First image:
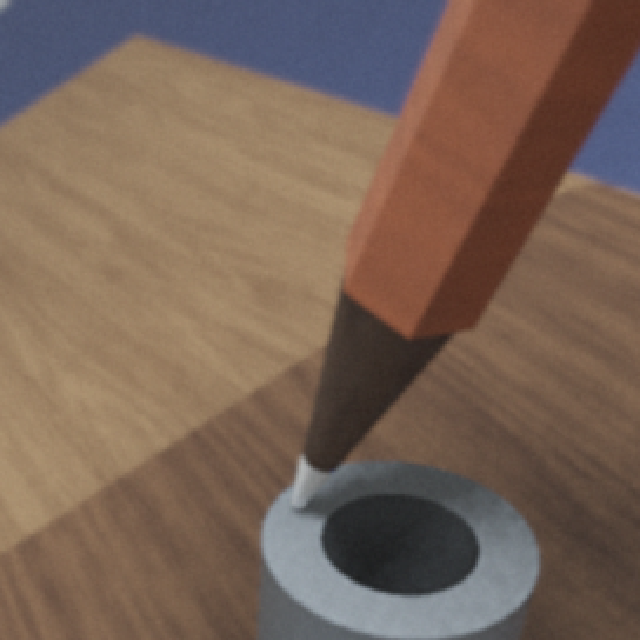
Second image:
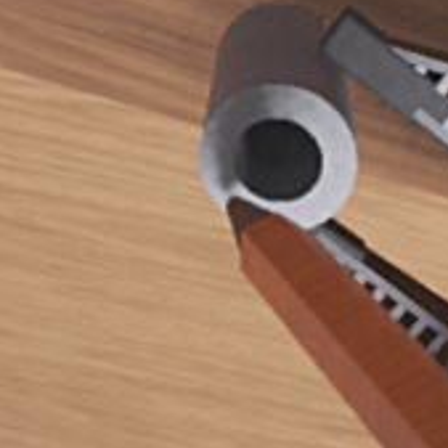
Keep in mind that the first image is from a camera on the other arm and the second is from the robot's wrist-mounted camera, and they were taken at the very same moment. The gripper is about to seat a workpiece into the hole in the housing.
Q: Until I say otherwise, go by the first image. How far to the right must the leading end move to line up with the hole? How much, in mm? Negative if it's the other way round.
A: 8.9
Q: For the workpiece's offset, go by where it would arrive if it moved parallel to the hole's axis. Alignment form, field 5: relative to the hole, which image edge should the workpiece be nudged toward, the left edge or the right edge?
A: Right edge
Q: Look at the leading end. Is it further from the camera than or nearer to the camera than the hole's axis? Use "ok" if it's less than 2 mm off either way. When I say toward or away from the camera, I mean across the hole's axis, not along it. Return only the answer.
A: further
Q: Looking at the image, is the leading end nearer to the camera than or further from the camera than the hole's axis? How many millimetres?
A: further, 2.7 mm
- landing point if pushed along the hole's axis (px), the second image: [225, 191]
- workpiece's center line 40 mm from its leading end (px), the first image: [521, 65]
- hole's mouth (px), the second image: [278, 161]
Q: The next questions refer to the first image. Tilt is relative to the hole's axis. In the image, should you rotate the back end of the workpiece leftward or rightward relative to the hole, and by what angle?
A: Leftward, 16.1°
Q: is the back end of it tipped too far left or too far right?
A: right
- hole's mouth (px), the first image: [400, 542]
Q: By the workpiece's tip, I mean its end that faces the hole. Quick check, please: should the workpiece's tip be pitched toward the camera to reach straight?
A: Yes
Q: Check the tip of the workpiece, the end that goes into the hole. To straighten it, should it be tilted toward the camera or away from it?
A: Toward the camera
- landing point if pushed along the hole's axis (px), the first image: [297, 511]
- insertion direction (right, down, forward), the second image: [-0.10, -0.57, 0.82]
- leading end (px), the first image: [297, 503]
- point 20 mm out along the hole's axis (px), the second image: [275, 218]
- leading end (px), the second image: [224, 193]
